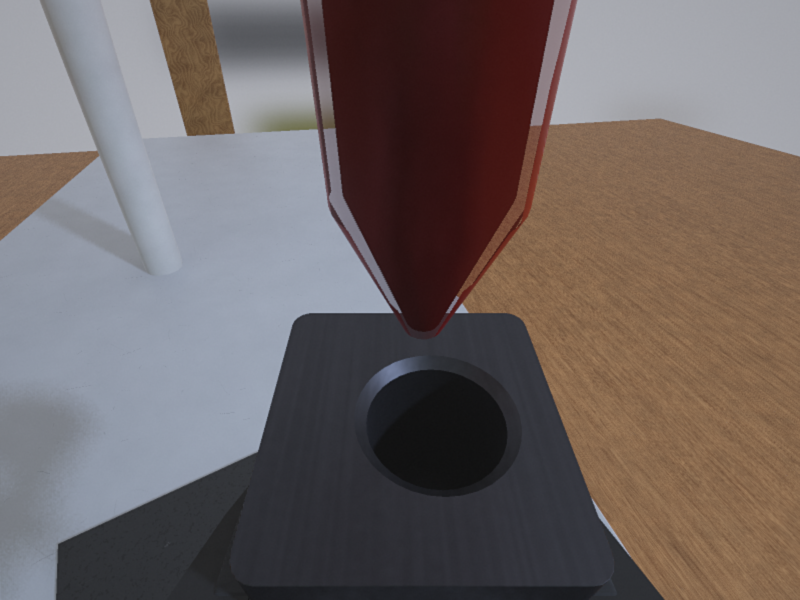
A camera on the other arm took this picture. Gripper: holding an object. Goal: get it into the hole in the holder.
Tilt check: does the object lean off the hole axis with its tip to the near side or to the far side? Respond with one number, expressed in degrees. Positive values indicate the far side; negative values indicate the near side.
2
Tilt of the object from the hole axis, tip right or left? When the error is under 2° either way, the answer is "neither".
neither
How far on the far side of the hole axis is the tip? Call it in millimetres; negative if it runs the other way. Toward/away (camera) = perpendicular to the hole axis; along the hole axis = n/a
-1
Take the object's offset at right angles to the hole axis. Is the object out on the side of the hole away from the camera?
No
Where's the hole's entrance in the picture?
[436, 415]
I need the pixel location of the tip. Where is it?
[422, 325]
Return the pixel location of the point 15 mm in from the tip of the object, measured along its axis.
[427, 195]
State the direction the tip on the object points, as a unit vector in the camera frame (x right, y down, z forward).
[0.03, 0.75, 0.66]
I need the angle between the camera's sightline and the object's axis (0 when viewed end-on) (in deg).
47
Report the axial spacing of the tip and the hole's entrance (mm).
17
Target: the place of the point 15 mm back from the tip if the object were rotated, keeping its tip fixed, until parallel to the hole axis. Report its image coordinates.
[432, 193]
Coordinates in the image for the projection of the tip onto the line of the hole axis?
[448, 321]
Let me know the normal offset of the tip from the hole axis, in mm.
3
